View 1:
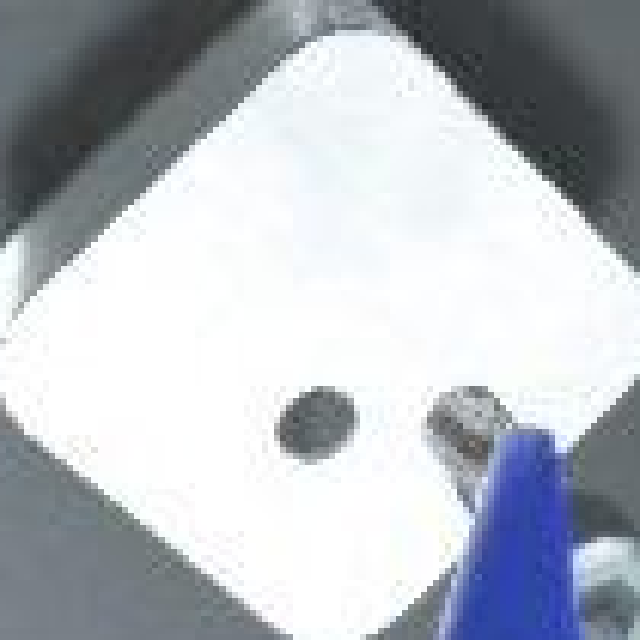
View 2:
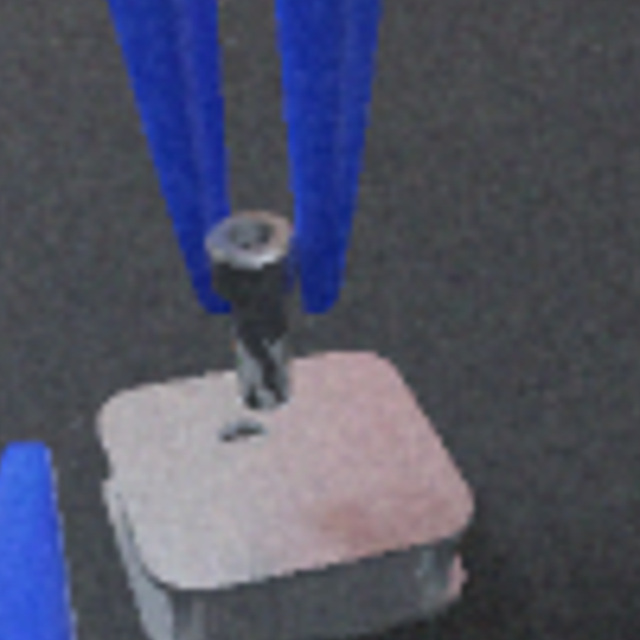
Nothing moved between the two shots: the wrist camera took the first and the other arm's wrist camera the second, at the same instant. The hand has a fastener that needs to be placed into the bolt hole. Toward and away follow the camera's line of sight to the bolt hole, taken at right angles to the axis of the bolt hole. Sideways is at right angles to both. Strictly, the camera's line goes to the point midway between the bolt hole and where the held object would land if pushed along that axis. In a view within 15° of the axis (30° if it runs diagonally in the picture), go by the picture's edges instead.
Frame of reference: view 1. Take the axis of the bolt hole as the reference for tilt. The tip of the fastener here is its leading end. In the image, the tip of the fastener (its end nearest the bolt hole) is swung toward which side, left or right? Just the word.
left
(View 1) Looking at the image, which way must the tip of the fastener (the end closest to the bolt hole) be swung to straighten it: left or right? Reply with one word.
right
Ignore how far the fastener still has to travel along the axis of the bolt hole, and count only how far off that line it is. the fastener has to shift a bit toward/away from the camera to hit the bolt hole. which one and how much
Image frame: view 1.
away, 3.5 mm
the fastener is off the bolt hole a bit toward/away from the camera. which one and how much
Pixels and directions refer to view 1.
toward, 3.5 mm
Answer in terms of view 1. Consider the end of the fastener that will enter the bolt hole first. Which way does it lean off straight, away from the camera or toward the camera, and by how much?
Toward the camera, 4°
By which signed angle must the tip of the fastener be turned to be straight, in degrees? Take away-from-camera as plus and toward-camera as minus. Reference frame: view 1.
+4°
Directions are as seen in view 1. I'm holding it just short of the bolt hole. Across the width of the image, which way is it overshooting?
To the right.
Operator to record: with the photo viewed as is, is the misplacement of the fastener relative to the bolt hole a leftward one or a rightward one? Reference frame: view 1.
Rightward
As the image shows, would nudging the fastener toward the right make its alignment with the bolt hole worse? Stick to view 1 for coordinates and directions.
Yes
